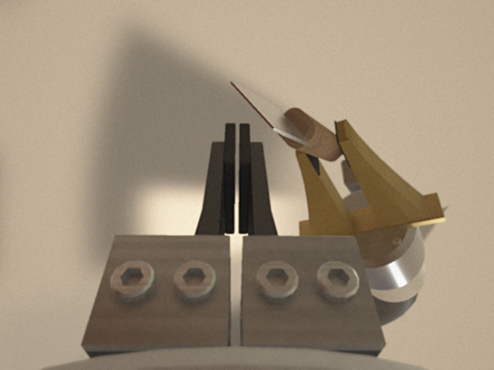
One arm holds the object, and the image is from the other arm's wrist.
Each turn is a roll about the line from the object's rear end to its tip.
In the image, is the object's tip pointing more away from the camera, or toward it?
Toward
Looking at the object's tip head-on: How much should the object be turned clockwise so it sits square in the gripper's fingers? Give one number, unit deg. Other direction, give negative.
29
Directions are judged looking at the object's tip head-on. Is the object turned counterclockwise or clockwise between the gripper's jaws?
Counterclockwise
